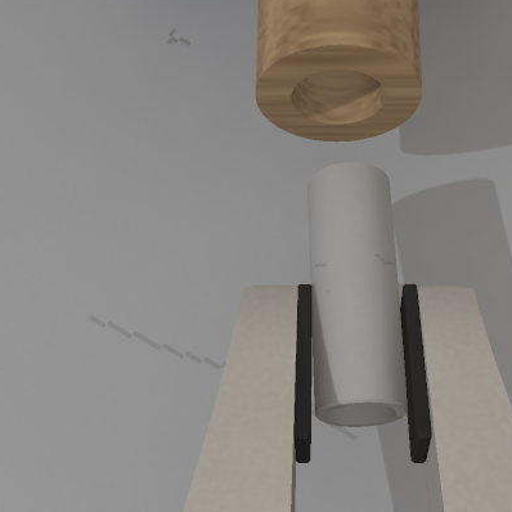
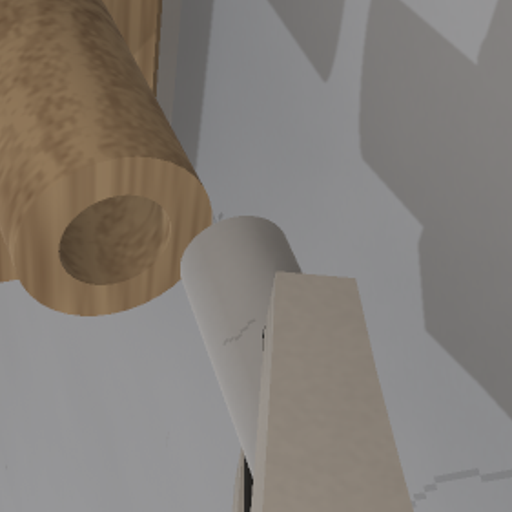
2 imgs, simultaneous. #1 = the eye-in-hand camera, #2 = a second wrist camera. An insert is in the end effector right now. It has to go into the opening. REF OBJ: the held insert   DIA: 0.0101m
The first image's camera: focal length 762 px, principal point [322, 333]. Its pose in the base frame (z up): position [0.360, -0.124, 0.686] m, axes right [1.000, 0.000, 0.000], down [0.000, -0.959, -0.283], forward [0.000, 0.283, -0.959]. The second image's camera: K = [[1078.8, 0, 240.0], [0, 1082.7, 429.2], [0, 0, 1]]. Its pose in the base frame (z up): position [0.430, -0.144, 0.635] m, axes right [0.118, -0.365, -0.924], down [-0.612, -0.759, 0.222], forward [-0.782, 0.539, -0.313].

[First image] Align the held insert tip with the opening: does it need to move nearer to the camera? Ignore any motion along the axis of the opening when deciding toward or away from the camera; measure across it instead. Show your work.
The first image: tip at [348, 186], opening at [338, 98]
The second image: tip at [234, 260], opening at [115, 241]
Let g be the gap along the axis, d the offset away from the first image's camera, and s the offset to the right in the first image
s ≈ 1.1 mm
In the first image it looks 10.3 mm out along the axis: 0.83 g + 0.55 d = 10.3
In the second image it looks 9.0 mm across the axis (right is positive): 0.95 d + 0.3 s = 9.0
Solving: g = 6.4 mm, d = 9.1 mm
=> yes
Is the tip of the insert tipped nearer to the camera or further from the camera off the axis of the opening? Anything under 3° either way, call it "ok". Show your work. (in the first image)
If it were straight, the insert would be seen about 63° from end-on
It's seen about 57° from end-on
Its rear end leans 63 - 57 = 6° nearer to the camera, so its tip points further from the camera
=> further
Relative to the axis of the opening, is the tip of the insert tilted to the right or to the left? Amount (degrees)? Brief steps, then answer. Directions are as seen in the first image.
Tip at [348, 186]
20 mm back along its center line: [357, 338]
If it were straight, that would be at [350, 343]
The difference has a component of 6.9 px to the right
At about 8.8 px/mm, that's 6.9 / 8.8 = 0.8 mm
Its rear end leans asin(0.8 / 20) = 2° that way, so its tip points to the left
=> left, 2°
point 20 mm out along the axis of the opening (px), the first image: [339, 262]
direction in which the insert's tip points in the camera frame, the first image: [-0.04, -0.93, 0.38]
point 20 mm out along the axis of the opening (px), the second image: [190, 406]
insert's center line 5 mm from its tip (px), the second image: [250, 298]
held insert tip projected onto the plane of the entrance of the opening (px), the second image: [209, 214]
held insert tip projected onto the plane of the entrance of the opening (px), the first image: [348, 140]
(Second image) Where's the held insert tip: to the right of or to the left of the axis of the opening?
right
